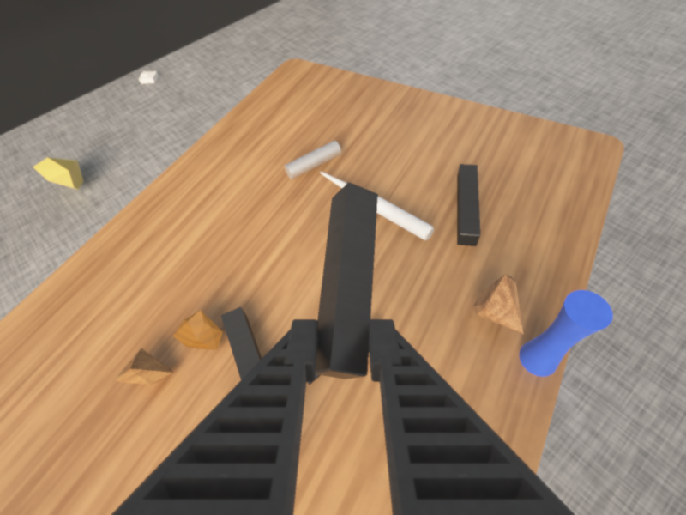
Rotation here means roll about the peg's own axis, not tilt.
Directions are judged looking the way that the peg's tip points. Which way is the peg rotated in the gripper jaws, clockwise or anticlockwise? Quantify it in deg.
29° clockwise

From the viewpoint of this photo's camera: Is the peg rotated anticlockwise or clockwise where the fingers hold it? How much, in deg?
29° clockwise

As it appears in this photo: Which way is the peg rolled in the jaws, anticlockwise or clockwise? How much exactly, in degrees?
29° clockwise
